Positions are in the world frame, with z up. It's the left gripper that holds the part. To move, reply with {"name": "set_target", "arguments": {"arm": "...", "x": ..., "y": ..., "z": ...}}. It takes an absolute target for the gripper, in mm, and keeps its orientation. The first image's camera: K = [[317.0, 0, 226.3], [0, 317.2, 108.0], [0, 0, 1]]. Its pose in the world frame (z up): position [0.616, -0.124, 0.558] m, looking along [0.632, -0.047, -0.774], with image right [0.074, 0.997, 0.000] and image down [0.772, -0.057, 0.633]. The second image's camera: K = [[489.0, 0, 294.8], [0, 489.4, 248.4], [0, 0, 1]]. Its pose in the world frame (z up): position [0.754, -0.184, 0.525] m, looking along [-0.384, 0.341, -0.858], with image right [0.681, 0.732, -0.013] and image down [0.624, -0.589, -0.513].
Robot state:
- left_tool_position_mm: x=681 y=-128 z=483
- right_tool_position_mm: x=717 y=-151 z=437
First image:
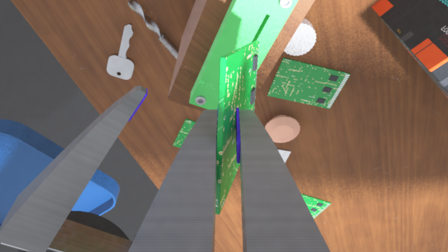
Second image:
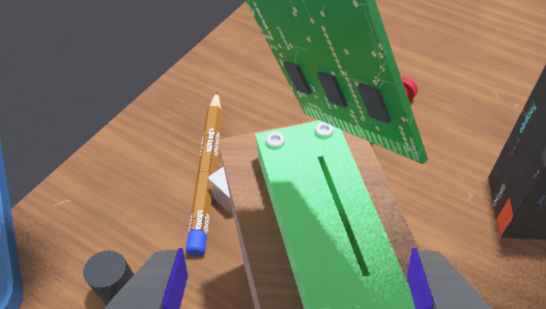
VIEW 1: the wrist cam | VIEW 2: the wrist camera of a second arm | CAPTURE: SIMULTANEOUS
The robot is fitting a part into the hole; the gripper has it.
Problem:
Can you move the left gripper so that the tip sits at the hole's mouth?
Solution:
{"name": "set_target", "arguments": {"arm": "left", "x": 679, "y": -129, "z": 450}}

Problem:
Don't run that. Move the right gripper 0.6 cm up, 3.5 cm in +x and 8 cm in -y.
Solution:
{"name": "set_target", "arguments": {"arm": "right", "x": 752, "y": -231, "z": 443}}
